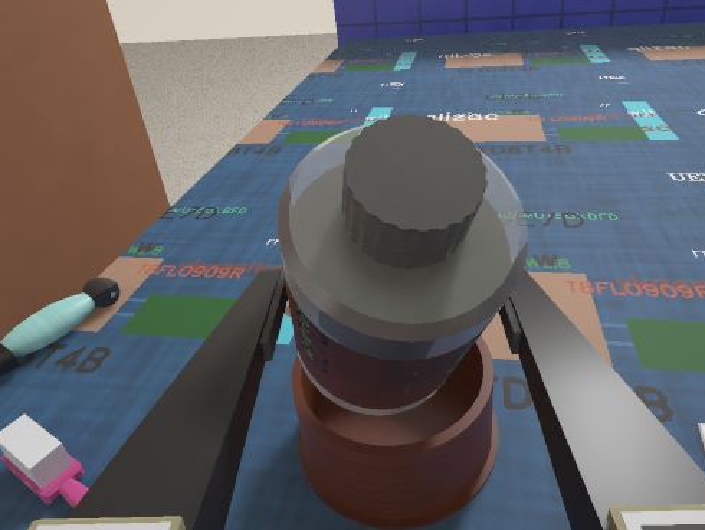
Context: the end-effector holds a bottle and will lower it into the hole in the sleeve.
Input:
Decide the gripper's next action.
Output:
Tilt the bottle's top 7° left and 29° away from the camera, pivoting on its lower end. Shift the bottle 4 mm away from the camera. Then slide it straight in.
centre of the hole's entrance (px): [391, 363]
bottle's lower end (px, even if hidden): [377, 330]
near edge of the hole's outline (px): [400, 444]
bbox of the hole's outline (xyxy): [300, 303, 483, 445]
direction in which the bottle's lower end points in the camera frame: [-0.08, 0.55, 0.83]
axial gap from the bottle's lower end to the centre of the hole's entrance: 17 mm
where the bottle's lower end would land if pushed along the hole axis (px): [381, 375]
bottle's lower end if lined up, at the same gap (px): [387, 318]
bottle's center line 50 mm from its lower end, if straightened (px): [358, 155]
